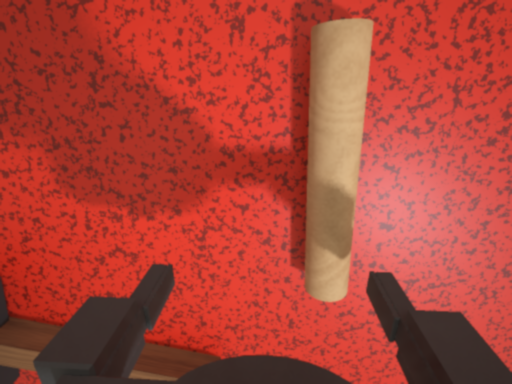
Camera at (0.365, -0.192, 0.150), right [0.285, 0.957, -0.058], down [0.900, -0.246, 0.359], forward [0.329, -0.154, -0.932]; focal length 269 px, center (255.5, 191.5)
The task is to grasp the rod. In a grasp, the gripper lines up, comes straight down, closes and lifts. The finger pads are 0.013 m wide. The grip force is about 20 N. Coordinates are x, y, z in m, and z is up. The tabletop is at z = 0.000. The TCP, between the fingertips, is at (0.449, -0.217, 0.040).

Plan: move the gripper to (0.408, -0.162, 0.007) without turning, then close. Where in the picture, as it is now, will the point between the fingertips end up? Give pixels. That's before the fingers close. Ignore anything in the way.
(346, 154)

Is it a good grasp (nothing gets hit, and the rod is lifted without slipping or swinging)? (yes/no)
yes

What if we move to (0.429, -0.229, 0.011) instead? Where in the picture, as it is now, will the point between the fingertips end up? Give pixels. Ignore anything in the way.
(239, 220)

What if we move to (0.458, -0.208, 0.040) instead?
(290, 287)
